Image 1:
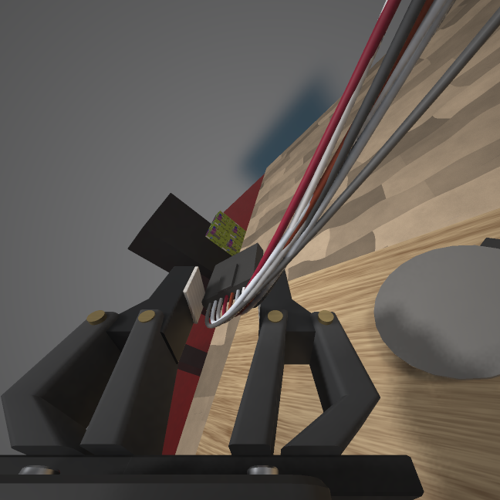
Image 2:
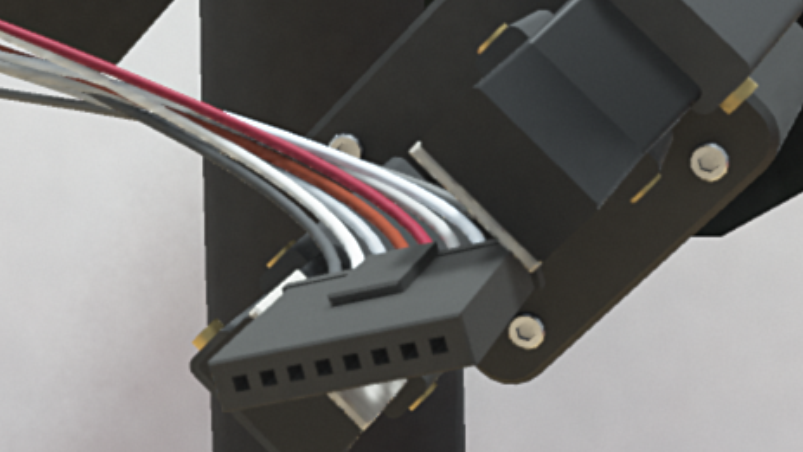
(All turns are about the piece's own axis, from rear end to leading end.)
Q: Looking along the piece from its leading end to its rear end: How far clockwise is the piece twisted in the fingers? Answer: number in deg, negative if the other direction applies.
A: +30.7
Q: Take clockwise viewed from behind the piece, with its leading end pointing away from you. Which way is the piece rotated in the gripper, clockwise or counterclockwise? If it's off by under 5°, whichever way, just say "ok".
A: counterclockwise
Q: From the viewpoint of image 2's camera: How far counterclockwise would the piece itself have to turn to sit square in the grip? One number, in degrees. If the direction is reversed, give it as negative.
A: +30.7
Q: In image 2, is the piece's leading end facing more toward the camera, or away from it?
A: toward
